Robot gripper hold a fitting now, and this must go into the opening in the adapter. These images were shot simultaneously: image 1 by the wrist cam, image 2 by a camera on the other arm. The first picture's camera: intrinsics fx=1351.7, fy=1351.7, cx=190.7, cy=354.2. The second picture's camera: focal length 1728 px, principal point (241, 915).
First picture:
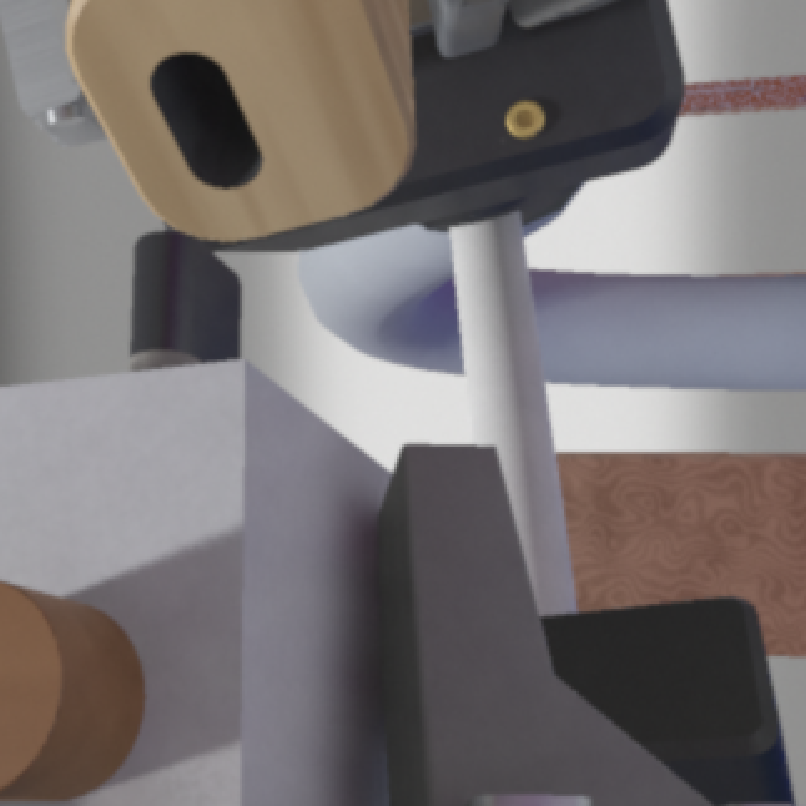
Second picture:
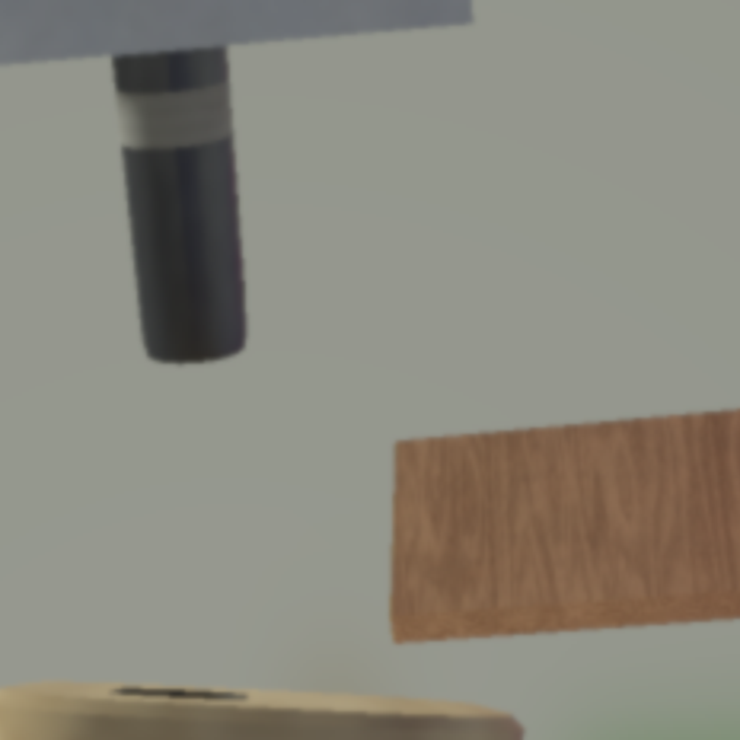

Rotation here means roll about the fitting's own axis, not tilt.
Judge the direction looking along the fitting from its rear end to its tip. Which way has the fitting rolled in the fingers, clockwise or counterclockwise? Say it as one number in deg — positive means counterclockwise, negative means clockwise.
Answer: 25

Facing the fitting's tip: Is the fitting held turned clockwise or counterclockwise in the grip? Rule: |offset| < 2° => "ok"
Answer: clockwise

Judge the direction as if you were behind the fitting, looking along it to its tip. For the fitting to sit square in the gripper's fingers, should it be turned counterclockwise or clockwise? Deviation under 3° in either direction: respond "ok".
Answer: clockwise

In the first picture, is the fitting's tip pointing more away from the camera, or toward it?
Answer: away
